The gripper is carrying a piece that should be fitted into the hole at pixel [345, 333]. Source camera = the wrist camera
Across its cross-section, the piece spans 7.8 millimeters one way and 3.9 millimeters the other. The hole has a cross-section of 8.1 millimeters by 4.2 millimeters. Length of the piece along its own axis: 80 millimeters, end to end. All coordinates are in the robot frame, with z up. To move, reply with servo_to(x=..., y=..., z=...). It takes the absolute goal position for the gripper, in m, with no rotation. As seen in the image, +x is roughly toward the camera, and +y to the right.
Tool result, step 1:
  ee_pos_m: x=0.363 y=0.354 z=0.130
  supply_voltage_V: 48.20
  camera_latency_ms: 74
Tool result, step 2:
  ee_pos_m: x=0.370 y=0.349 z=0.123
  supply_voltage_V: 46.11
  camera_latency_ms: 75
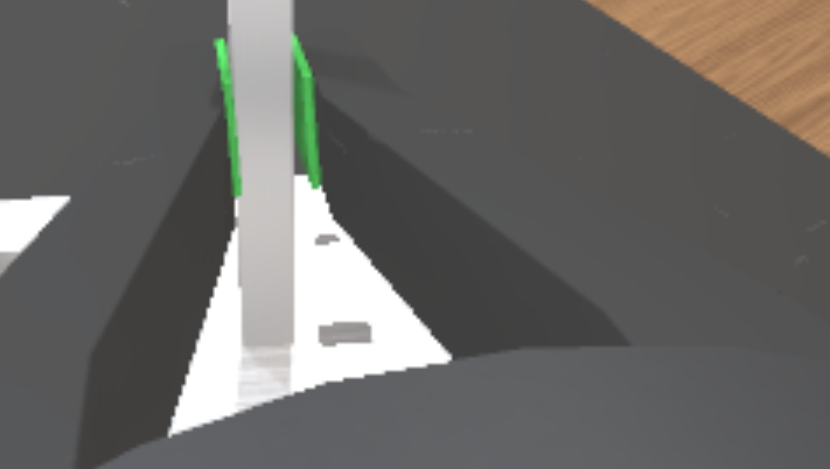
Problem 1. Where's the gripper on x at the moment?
0.370

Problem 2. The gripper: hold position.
servo_to(x=0.370, y=0.349, z=0.123)

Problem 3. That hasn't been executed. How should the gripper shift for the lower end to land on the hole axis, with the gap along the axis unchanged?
servo_to(x=0.371, y=0.361, z=0.123)
